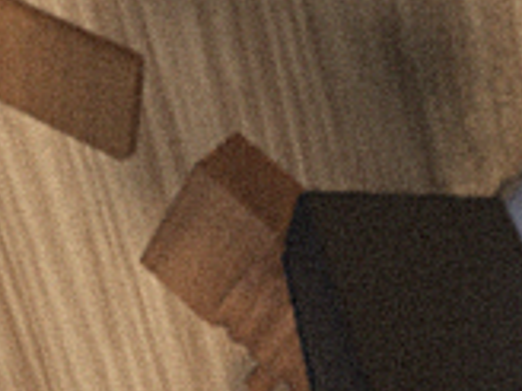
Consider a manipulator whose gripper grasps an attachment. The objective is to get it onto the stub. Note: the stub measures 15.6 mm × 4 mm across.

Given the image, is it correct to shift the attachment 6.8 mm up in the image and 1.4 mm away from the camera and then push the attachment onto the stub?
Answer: Not yet. Tilt the attachment's rear end 15 degrees up in the image and 13 degrees toward the camera, pivoting on its leading end. Turn it 4 degrees clockwise, as seen from its rear end. Then make that move, and slide it straight on.
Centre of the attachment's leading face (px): (185, 197)
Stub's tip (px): (136, 111)
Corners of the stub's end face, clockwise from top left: (136, 68), (146, 62), (136, 152), (127, 159)
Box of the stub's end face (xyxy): [127, 62, 146, 159]
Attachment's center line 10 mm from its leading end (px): (249, 253)
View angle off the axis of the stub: 62 degrees
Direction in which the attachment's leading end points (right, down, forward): [-0.70, -0.66, 0.28]
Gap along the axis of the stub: 11.8 mm
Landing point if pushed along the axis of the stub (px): (107, 158)
